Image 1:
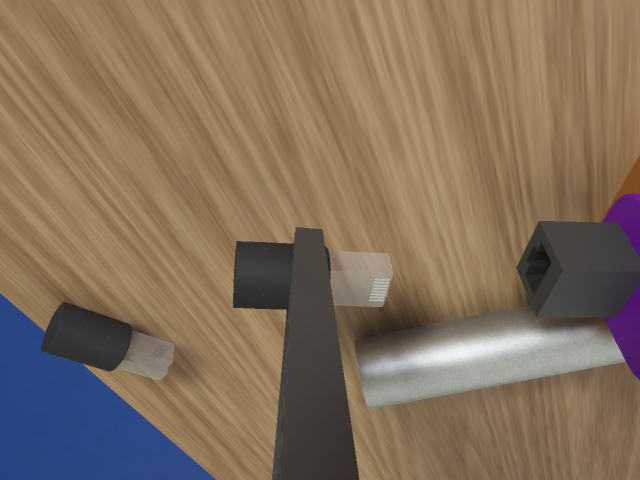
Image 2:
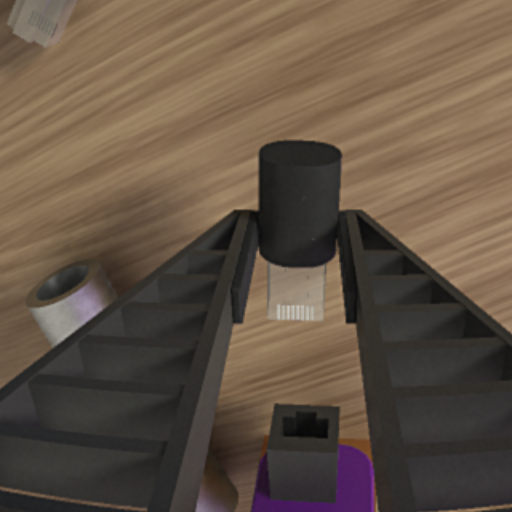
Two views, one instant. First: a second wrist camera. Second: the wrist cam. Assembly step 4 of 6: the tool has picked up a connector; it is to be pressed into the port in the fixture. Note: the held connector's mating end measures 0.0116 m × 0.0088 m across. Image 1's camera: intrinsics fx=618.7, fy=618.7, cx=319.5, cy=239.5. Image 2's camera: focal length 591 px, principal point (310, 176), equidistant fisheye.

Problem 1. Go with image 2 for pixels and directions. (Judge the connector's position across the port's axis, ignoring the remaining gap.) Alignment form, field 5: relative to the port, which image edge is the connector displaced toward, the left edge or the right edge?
Left edge
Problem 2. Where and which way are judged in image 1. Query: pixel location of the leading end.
(386, 280)
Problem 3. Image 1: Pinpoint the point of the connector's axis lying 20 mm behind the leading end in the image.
(303, 277)
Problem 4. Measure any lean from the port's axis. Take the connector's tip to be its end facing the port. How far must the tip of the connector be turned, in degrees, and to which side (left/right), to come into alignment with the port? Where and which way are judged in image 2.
2 degrees, right
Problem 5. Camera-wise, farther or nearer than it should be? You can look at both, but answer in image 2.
Nearer
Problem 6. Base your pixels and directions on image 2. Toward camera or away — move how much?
3 mm away from the camera.
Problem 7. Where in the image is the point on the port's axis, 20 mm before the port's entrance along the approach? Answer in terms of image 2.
(303, 369)
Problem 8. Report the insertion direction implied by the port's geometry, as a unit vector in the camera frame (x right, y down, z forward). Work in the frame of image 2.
[0.01, 0.92, 0.38]
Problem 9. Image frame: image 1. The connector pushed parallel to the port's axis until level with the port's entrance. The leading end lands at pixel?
(540, 282)
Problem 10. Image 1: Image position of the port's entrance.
(537, 269)
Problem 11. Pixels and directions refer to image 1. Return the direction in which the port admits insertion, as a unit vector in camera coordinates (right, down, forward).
[0.99, 0.02, 0.13]
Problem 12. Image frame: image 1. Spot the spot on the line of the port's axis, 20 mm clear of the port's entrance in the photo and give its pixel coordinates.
(461, 268)
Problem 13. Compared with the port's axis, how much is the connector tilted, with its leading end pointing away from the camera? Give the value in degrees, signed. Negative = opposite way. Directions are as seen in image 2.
0
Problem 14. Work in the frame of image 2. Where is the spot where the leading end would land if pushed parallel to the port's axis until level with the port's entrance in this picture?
(298, 436)
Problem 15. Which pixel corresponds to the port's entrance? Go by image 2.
(304, 427)
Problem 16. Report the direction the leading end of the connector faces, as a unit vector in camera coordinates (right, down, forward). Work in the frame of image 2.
[-0.04, 0.92, 0.38]
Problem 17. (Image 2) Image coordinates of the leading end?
(295, 311)
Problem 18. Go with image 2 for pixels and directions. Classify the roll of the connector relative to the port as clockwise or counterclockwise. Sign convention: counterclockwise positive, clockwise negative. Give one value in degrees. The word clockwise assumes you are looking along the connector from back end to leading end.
4
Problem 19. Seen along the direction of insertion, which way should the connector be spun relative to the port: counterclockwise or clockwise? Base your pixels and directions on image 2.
It should be spun clockwise.
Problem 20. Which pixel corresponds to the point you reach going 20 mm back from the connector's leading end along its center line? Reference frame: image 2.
(298, 229)
